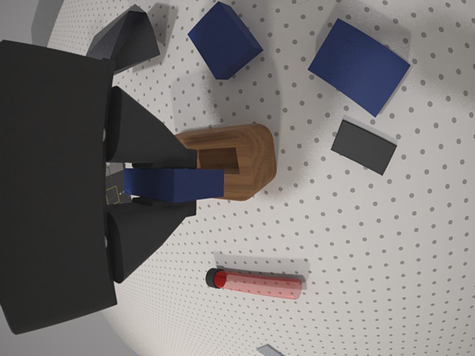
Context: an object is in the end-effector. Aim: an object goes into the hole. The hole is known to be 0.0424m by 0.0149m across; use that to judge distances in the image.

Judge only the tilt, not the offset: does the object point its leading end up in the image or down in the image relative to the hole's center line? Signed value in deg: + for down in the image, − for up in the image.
17
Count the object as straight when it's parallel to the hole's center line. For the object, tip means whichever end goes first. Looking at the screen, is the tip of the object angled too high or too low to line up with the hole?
Too low
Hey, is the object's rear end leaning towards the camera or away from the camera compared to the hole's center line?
towards
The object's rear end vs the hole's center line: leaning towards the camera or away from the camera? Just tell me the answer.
towards
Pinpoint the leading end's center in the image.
x=194, y=181
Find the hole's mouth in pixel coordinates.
x=207, y=161
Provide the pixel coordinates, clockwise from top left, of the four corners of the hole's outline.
x=179, y=150, x=235, y=147, x=240, y=174, x=184, y=173
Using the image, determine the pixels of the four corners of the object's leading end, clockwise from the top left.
x=170, y=168, x=224, y=169, x=224, y=196, x=170, y=190
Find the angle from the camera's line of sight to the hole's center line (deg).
43°
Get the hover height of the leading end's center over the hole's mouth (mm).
14.6 mm
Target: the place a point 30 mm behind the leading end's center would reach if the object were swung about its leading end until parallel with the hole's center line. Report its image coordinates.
x=151, y=203
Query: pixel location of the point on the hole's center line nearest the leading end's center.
x=190, y=169
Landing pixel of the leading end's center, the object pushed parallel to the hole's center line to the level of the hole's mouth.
x=210, y=172
